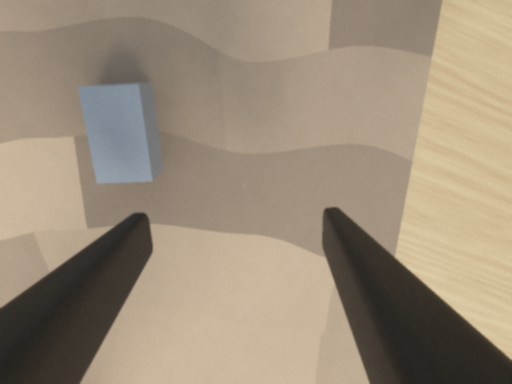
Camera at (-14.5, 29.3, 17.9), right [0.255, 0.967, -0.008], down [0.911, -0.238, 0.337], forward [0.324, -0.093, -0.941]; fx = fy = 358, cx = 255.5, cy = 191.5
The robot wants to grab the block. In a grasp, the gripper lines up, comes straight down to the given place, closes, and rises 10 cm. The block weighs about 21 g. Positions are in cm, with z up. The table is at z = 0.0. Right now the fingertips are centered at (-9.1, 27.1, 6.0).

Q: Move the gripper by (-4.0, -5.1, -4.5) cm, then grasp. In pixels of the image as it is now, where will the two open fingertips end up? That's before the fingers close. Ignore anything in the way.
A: (45, 138) and (180, 134)

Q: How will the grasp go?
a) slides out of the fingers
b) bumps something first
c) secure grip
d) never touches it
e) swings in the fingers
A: c

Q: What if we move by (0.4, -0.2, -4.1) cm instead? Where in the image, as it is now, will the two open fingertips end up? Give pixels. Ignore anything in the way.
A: (174, 203) and (305, 199)

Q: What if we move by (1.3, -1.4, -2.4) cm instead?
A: (147, 240) and (288, 237)

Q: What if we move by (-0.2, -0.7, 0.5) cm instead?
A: (126, 239) and (303, 234)
